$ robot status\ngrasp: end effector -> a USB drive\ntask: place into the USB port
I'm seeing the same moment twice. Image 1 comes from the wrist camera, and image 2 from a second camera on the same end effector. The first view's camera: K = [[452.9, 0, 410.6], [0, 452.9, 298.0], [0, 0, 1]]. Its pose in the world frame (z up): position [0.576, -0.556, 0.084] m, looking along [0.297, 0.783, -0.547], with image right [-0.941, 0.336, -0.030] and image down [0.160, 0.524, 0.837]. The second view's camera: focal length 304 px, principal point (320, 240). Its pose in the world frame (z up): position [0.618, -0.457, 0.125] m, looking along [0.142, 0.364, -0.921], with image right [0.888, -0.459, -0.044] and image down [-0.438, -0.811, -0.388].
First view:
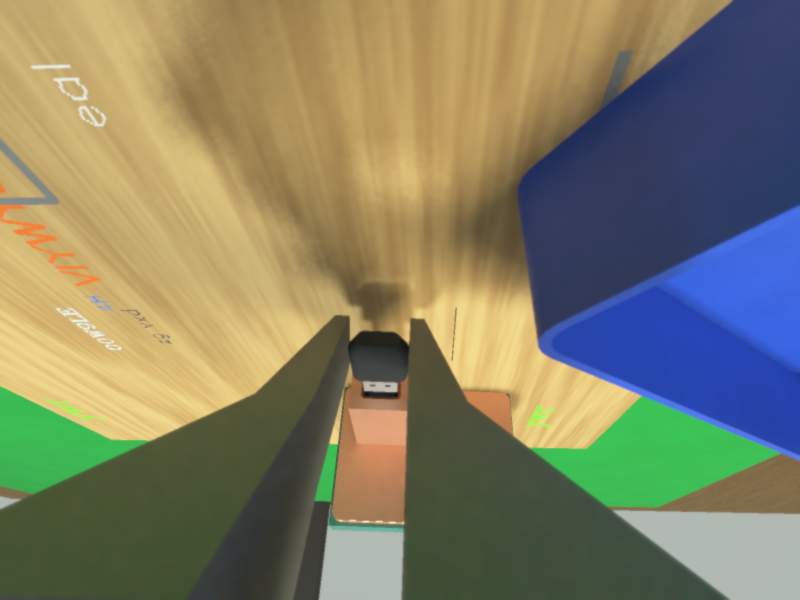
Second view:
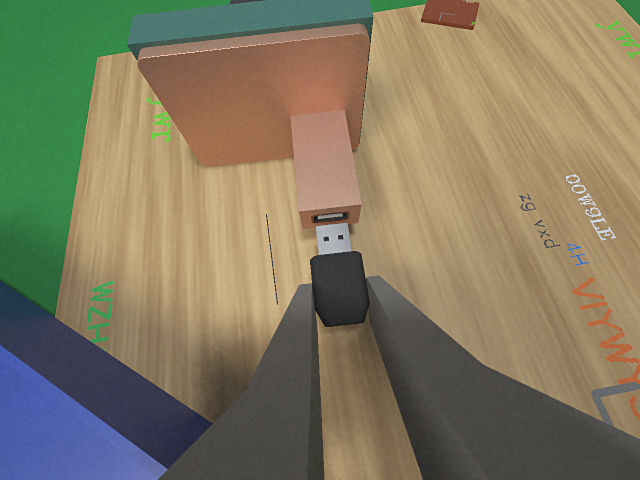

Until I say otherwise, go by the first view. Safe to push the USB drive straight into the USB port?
Yes. It's lined up and straight, so slide it straight in.
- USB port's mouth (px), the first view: (381, 389)
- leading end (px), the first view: (381, 385)
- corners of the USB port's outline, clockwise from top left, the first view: (364, 382), (398, 383), (398, 397), (363, 395)
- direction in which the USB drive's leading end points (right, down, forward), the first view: [-0.03, 0.55, 0.84]
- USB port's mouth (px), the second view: (330, 217)
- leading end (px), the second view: (331, 226)
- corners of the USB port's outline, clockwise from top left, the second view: (313, 216), (347, 212), (346, 218), (314, 222)
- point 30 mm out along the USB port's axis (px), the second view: (340, 294)
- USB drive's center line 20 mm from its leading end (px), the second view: (338, 277)
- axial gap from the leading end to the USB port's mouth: 4 mm
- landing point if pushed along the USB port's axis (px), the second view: (330, 217)
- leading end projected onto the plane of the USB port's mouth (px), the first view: (381, 389)
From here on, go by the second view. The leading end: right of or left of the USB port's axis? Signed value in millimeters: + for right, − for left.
0
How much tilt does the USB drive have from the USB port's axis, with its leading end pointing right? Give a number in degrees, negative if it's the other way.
0
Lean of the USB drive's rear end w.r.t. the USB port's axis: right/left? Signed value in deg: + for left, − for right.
0
